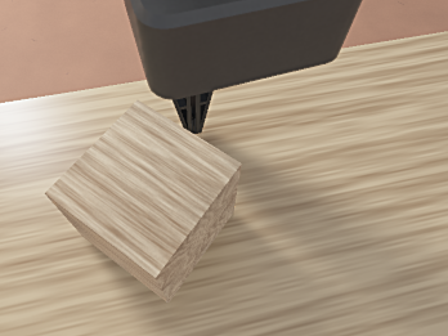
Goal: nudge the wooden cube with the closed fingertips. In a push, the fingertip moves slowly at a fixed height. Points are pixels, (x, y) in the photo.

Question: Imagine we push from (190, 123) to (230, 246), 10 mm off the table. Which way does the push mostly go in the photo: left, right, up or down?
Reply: down

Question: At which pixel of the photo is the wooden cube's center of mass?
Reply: (153, 204)

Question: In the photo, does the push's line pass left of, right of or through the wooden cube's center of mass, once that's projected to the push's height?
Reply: Right of it

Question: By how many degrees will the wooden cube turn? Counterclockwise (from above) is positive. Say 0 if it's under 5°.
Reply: -33
